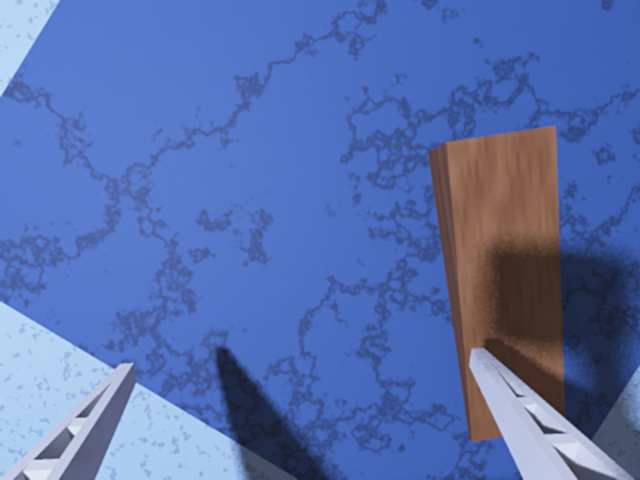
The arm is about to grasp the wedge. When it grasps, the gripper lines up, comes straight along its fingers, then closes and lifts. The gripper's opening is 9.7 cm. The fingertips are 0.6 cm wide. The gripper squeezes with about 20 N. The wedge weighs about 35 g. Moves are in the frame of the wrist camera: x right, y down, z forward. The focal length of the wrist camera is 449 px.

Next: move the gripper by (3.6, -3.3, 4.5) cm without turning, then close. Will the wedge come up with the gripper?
No.

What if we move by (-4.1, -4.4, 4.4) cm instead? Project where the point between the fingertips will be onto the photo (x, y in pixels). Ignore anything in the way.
(203, 218)
